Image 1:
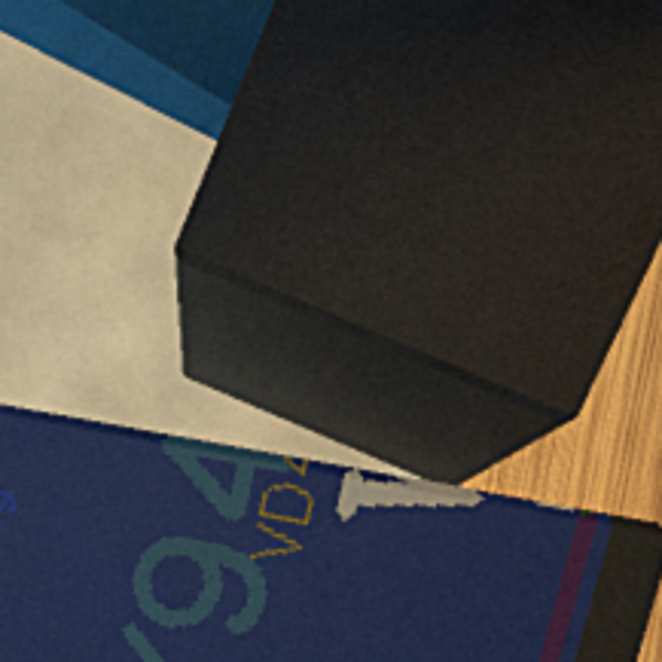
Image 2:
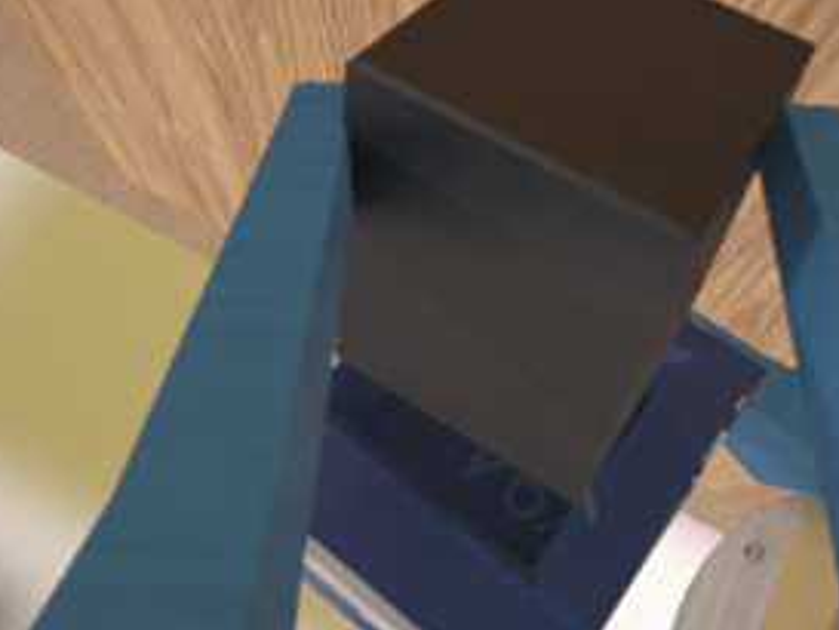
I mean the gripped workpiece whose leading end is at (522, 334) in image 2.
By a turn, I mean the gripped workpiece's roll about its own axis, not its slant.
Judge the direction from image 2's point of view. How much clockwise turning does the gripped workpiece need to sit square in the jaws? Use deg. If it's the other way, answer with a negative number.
-30
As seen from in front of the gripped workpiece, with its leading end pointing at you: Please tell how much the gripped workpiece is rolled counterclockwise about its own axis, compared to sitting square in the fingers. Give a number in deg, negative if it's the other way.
30
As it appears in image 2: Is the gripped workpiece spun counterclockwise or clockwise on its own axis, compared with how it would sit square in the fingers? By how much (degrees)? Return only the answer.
30° clockwise
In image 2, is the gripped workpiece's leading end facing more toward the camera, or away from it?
Away
